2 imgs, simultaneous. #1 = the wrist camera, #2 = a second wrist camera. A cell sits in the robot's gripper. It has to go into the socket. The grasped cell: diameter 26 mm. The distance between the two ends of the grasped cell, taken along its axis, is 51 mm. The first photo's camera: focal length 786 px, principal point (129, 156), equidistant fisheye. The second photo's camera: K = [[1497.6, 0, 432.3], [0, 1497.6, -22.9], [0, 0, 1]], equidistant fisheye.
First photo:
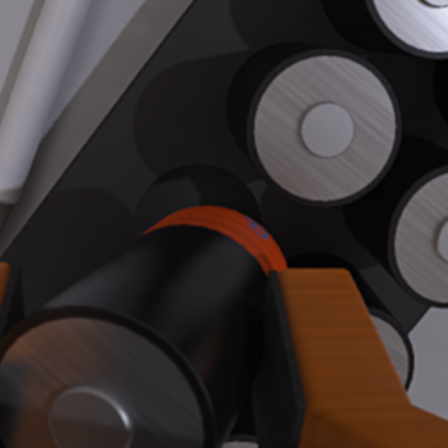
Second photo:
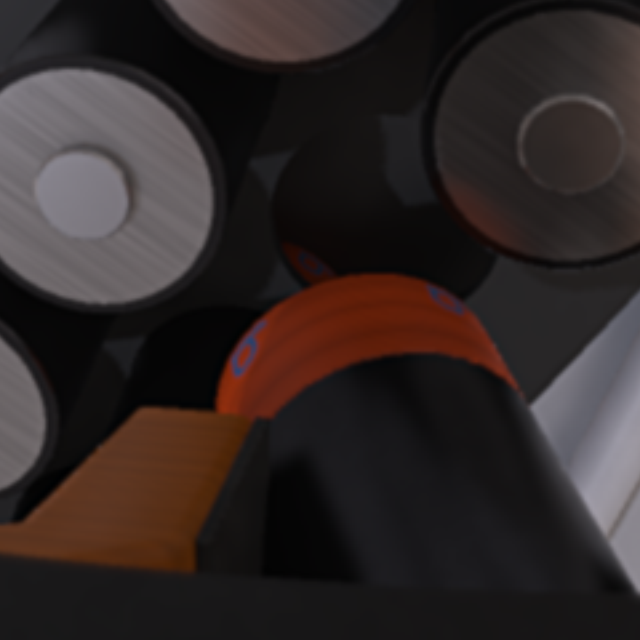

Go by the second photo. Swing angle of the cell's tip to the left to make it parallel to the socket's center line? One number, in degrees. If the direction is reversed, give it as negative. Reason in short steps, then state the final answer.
Tip at (358, 395)
20 mm back along its center line: (414, 530)
If it were straight, that would be at (335, 531)
The difference has a component of 77.5 px to the right
At about 12.56 px/mm, that's 77.5 / 12.56 = 6.2 mm
Its back end leans asin(6.2 / 20) = 18° that way, so its tip points to the left
Answer: -18
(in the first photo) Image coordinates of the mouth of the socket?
(197, 227)
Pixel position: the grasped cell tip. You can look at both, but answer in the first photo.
(210, 284)
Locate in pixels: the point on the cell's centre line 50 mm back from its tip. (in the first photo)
(92, 424)
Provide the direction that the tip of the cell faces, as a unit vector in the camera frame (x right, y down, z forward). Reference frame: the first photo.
[0.33, -0.14, 0.93]
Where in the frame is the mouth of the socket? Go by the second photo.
(386, 223)
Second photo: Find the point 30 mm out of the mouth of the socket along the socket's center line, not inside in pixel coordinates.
(363, 367)
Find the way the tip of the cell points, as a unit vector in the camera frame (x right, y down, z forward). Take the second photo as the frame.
[-0.27, -0.31, 0.91]
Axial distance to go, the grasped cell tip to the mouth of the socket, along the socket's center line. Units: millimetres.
35.1 mm
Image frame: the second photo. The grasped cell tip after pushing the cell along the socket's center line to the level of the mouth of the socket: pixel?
(386, 222)
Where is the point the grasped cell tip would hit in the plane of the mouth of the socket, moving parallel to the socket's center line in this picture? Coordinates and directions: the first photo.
(197, 228)
